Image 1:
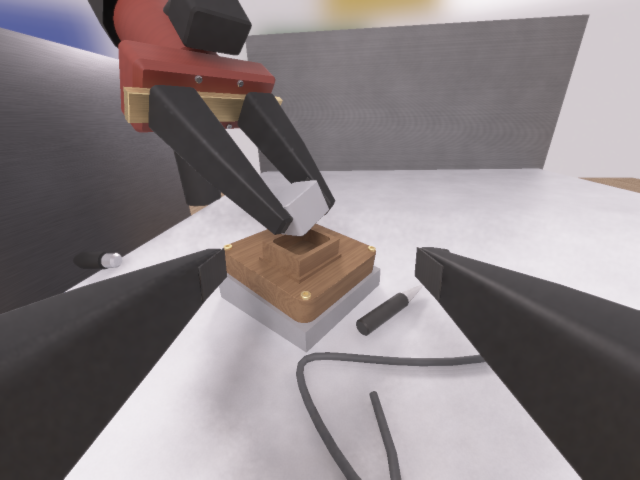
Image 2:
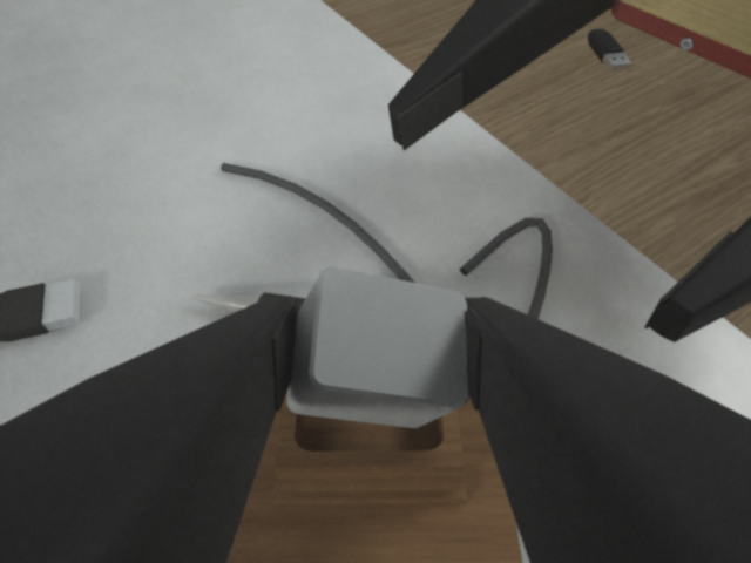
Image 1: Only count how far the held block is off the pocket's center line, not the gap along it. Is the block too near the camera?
No
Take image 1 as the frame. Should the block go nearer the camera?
Yes
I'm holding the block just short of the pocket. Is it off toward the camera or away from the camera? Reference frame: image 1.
It's off away from the camera.
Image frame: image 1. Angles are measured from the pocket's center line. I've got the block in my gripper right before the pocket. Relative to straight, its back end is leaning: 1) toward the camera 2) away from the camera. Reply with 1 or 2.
1
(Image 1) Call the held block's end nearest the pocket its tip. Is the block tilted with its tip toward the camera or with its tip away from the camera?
It's tilted 3° with its tip away from the camera.
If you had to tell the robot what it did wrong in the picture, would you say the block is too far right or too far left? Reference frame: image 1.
I'd say it's too far right.
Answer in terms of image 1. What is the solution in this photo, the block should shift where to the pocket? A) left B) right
A
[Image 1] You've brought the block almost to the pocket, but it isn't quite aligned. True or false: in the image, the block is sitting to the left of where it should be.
False
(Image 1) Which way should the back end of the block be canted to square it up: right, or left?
It should be canted right.
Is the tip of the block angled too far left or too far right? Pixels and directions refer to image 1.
Too far right
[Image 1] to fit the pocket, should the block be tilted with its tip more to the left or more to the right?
left
